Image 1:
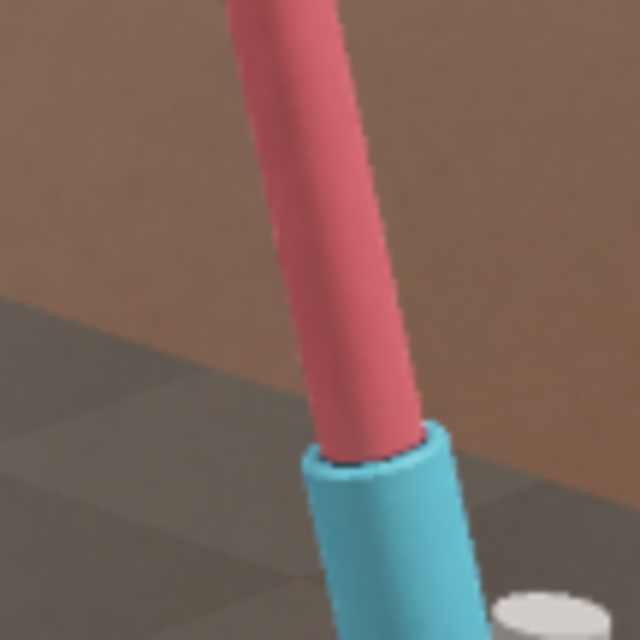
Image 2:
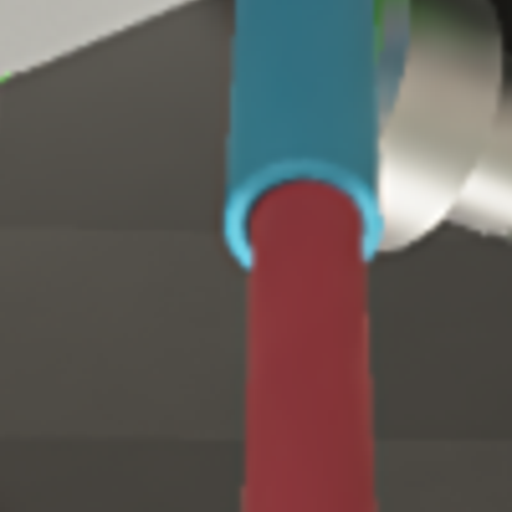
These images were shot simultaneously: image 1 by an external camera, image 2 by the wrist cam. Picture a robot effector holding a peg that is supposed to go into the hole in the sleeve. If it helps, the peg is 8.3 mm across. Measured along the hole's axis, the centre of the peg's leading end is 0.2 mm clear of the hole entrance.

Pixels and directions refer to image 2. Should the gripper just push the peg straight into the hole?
Yes. It's lined up and straight, so guide it straight in.
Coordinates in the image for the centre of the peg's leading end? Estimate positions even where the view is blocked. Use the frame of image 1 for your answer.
[372, 441]
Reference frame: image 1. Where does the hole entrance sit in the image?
[373, 444]
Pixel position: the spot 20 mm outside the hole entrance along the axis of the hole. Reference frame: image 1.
[321, 207]
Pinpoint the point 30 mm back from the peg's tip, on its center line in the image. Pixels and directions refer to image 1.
[296, 82]
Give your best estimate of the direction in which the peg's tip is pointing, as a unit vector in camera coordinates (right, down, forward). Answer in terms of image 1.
[0.23, 0.93, 0.30]
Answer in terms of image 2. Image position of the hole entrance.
[303, 227]
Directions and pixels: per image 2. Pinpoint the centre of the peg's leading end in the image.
[307, 227]
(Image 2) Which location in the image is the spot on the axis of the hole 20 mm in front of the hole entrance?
[302, 408]
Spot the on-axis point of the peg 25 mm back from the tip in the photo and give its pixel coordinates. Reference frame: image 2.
[309, 460]
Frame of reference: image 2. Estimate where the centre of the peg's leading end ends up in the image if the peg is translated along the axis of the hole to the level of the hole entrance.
[307, 226]
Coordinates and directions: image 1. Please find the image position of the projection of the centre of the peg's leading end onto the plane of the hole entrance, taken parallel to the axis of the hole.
[372, 443]
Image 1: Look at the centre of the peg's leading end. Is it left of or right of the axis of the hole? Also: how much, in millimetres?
0.0 mm
